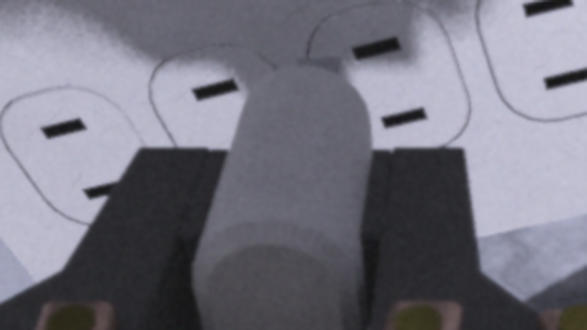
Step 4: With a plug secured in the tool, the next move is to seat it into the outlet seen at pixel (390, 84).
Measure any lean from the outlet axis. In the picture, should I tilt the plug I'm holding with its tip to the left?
No

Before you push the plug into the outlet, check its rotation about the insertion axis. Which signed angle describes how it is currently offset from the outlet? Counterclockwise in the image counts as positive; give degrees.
-16°

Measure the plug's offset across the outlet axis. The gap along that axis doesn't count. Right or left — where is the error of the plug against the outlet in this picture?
Left

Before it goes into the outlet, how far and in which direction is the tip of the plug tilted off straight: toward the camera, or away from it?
4° away from the camera

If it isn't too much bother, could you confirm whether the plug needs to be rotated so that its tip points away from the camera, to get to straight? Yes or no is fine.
No

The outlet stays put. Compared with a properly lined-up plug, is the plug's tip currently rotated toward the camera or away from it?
The tip is rotated 4° away from the camera.
